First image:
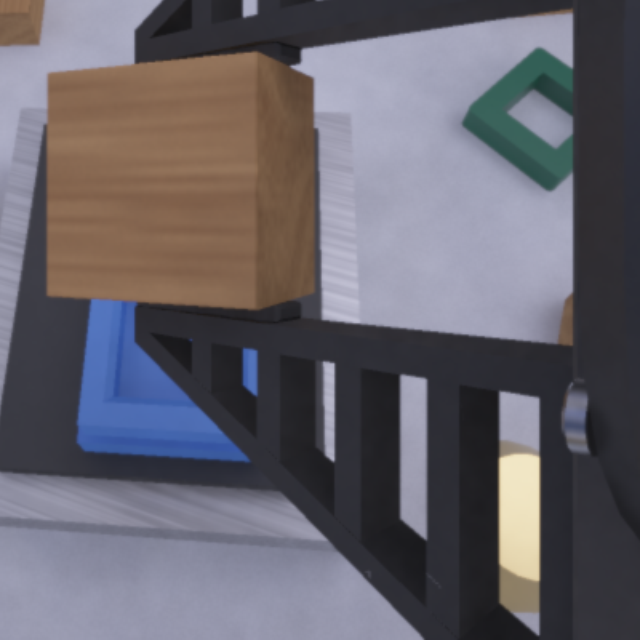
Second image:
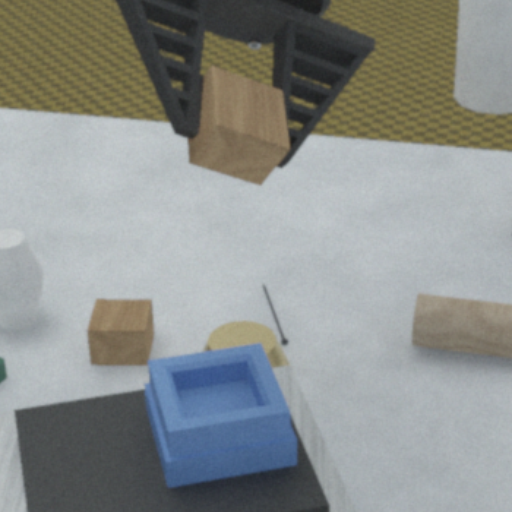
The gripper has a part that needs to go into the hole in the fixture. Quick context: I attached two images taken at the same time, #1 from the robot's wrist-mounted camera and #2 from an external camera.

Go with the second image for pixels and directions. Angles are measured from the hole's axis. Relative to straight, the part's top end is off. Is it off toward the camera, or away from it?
toward

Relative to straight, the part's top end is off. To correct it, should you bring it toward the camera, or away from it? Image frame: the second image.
away

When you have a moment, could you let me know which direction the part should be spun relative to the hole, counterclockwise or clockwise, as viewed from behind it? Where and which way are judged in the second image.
Counterclockwise

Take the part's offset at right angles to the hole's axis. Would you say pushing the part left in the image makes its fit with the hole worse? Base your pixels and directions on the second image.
No

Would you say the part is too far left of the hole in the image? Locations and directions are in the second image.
No

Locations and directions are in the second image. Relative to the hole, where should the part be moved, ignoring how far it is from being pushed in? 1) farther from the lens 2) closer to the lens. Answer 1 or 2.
2

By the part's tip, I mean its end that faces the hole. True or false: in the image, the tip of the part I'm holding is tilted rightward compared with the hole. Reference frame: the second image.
False

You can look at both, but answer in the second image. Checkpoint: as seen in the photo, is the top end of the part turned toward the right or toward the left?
right
